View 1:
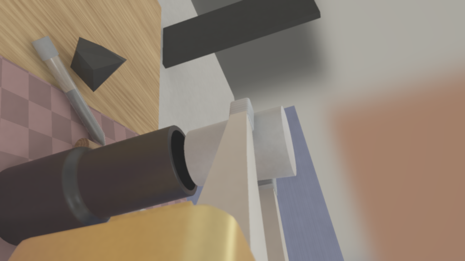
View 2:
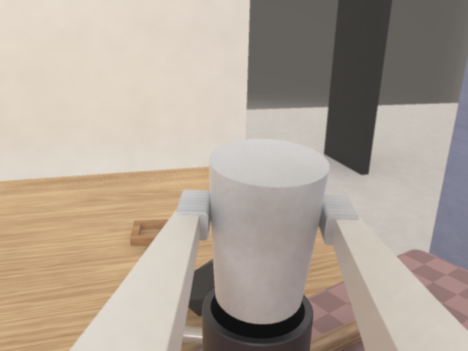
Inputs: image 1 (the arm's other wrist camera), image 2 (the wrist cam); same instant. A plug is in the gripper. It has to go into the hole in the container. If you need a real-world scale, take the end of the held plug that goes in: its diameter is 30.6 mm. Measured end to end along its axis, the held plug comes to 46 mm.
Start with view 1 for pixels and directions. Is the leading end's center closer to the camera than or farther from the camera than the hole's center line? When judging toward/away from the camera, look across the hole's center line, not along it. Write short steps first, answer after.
View 1: leading end at (196, 158), hole at (184, 159)
View 2: leading end at (258, 291), hole at (257, 306)
Let g be the gap along the axis, d the offset away from view 1's camera, and s the offset downward in view 1
s ≈ 0.7 mm
In view 1 it looks 5.7 mm out along the axis: 0.95 g + 0.31 d = 5.7
In view 2 it looks 0.1 mm across the axis (right is positive): 0.53 d + 0.85 s = 0.1
Solving: g = 6.3 mm, d = -0.9 mm
Answer: Closer
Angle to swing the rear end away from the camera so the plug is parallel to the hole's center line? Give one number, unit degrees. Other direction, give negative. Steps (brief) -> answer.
If it were straight, the plug would be seen about 74° from end-on
It's seen about 69° from end-on
Its rear end leans 74 - 69 = 5° closer to the camera, so its leading end points farther from the camera
Answer: 5
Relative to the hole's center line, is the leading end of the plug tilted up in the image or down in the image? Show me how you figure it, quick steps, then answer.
Leading end at (196, 158)
30 mm back along its center line: (255, 146)
If it were straight, that would be at (255, 141)
The difference has a component of 5.1 px down in the image
At about 2.13 px/mm, that's 5.1 / 2.13 = 2.4 mm
Its rear end leans asin(2.4 / 30) = 5° that way, so its leading end points up in the image
Answer: Up
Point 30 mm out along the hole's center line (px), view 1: (242, 143)
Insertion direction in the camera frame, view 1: [-0.95, 0.27, 0.16]
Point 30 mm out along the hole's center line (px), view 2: (261, 222)
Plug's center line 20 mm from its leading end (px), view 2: (262, 239)
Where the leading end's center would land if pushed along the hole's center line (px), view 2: (257, 308)
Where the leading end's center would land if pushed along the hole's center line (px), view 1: (184, 161)
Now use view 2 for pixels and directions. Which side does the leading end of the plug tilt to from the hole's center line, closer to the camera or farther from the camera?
Farther
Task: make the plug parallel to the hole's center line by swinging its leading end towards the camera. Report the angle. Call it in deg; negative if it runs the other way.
6
